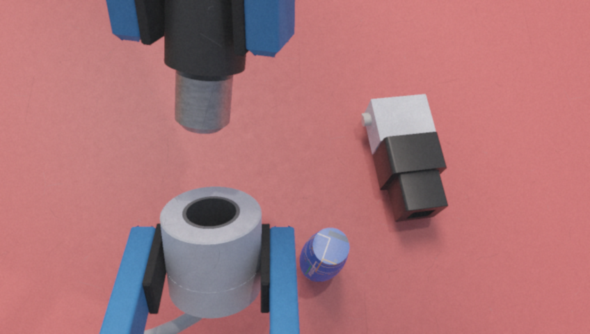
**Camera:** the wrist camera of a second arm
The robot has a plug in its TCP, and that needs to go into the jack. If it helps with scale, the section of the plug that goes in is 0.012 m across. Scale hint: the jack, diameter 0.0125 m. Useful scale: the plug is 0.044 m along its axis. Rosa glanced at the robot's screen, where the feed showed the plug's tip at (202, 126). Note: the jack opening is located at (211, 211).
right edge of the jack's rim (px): (236, 210)
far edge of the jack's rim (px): (210, 198)
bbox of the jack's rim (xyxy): [185, 198, 236, 226]
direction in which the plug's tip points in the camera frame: [-0.13, 0.89, 0.43]
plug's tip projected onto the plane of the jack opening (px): (207, 217)
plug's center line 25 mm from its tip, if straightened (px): (194, 10)

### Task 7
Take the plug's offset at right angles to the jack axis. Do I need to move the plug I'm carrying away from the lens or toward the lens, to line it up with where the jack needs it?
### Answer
I need to move it away from the lens.

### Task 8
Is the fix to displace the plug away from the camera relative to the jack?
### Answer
Yes

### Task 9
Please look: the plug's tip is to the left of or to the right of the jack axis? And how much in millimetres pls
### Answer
left, 0.9 mm

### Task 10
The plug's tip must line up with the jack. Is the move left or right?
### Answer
right

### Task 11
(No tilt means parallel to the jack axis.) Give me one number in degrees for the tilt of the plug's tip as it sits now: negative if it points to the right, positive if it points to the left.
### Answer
+6°
